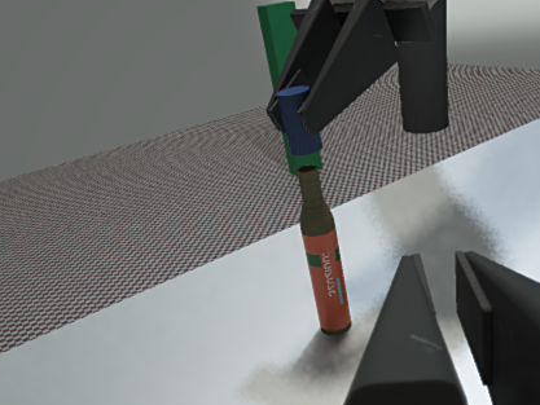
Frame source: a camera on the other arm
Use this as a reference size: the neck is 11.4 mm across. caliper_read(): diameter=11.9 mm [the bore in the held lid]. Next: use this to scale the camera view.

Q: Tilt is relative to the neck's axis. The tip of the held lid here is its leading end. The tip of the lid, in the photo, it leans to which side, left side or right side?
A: right
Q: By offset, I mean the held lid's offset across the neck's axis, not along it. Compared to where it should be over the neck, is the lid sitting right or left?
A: right
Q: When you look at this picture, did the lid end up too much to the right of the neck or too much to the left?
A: right
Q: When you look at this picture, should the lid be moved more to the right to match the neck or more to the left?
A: left
